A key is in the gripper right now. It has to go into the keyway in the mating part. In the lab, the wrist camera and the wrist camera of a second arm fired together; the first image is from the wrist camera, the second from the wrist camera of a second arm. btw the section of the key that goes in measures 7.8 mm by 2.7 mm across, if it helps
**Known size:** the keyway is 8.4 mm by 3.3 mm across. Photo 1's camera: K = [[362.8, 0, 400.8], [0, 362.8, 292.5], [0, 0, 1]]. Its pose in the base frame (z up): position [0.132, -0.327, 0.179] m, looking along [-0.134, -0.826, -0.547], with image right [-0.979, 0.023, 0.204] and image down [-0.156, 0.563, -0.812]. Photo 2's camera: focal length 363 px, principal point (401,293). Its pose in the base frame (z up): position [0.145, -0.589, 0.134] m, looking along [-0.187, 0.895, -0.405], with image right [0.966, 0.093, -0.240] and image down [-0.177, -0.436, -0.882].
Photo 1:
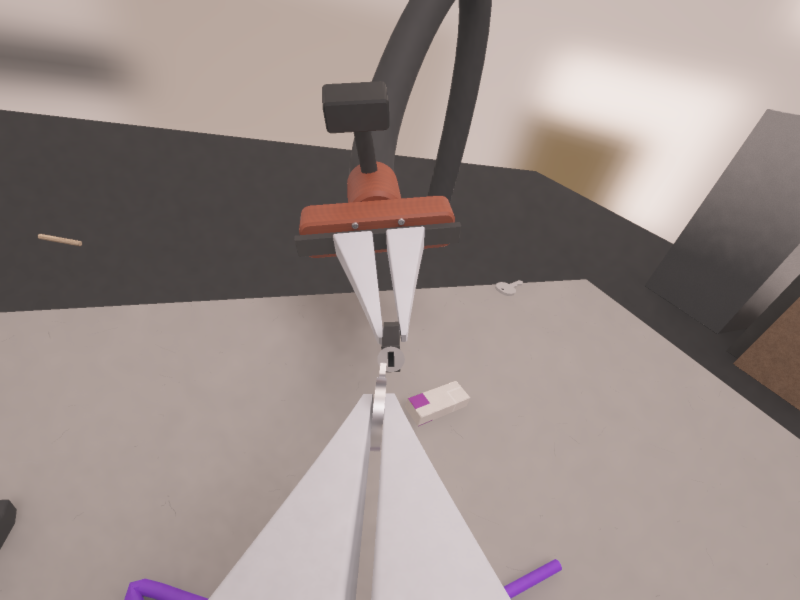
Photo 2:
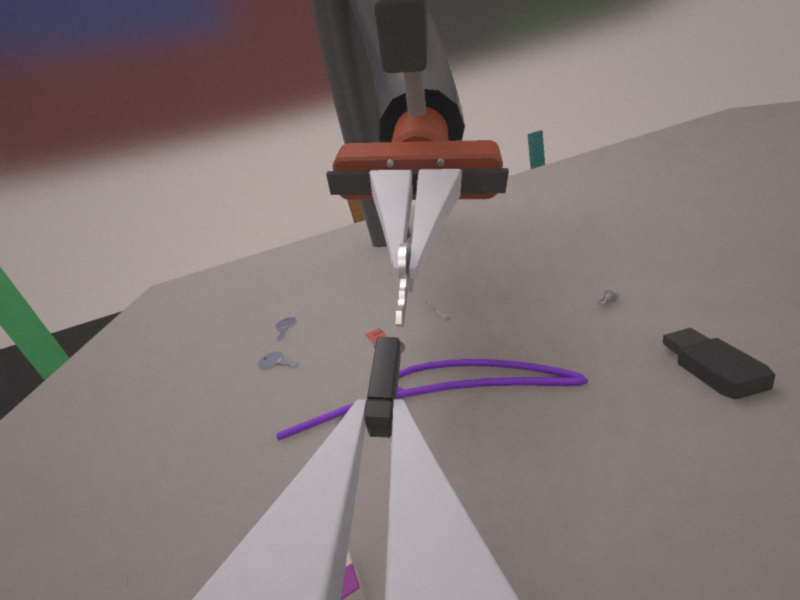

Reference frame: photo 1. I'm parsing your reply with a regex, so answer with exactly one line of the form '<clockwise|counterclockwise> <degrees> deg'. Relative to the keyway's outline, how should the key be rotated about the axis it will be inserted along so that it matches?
counterclockwise 6.9 deg
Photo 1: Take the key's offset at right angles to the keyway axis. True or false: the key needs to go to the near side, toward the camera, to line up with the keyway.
False
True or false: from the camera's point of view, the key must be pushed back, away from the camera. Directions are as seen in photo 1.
True
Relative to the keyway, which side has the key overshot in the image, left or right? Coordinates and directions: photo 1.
Left
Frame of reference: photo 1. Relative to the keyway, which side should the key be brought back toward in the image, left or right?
Right
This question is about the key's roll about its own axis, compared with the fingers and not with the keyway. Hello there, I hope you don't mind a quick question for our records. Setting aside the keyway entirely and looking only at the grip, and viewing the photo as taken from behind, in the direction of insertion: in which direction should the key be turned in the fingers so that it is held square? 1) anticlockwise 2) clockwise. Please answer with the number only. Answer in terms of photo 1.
1
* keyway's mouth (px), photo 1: (391,359)
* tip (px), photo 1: (383,364)
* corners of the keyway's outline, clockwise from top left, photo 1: (387,351), (394,351), (394,367), (388,367)
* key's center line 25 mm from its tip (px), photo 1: (380,392)
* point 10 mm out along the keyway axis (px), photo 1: (390,368)
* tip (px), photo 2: (398,325)
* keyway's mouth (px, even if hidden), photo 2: (389,346)
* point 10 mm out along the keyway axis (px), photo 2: (391,328)
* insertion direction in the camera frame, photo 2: [-0.08, 0.71, -0.70]
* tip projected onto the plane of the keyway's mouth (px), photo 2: (396,344)
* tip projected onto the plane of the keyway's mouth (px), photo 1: (384,355)
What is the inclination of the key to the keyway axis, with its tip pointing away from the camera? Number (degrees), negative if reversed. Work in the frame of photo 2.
0.0
